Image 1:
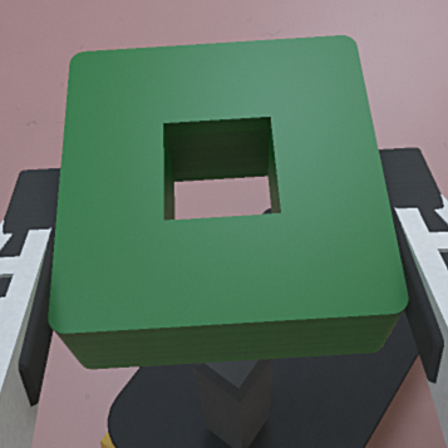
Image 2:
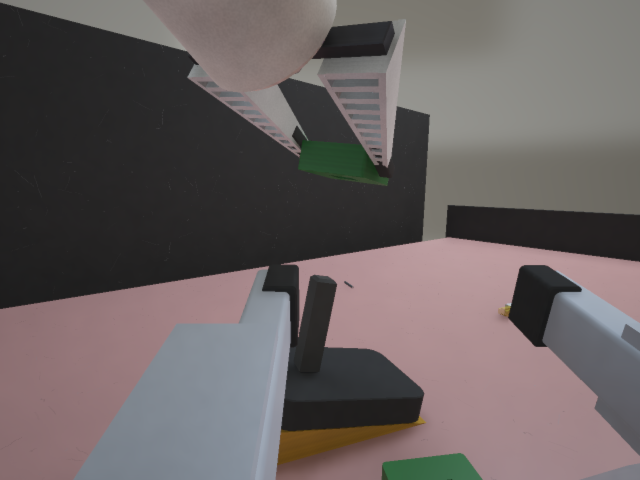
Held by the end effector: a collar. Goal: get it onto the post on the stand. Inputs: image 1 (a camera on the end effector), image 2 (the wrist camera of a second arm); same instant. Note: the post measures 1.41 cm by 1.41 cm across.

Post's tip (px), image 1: [233, 358]
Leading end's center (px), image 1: [223, 221]
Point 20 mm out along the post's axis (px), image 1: [231, 328]
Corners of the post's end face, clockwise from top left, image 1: [229, 330], [262, 353], [238, 388], [204, 363]
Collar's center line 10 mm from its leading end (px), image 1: [221, 192]
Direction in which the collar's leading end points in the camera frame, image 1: [0.04, 0.53, 0.85]
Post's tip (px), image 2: [324, 277]
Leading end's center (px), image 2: [344, 177]
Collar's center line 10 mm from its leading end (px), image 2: [346, 162]
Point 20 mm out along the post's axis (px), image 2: [330, 247]
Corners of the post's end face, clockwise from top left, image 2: [314, 274], [328, 276], [333, 280], [319, 278]
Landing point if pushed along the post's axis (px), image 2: [324, 277]
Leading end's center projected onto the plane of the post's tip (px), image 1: [232, 354]
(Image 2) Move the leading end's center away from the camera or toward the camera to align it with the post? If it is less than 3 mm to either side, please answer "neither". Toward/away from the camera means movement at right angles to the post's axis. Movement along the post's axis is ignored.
neither
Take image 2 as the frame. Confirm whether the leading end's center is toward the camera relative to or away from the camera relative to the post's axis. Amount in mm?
1 mm away
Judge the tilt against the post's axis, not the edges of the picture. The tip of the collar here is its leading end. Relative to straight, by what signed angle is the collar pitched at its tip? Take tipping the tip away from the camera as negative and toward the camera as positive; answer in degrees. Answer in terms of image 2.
-2.7°
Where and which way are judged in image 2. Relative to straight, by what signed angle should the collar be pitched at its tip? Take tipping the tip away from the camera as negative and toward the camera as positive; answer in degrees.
+2.7°
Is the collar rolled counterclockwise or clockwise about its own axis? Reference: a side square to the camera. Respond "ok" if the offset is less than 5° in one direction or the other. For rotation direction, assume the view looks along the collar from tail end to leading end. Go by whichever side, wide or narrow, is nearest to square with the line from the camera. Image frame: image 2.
Clockwise
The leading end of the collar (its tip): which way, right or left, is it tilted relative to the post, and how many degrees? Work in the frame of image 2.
Right, 1.6°
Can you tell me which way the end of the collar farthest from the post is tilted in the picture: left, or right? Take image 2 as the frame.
Left
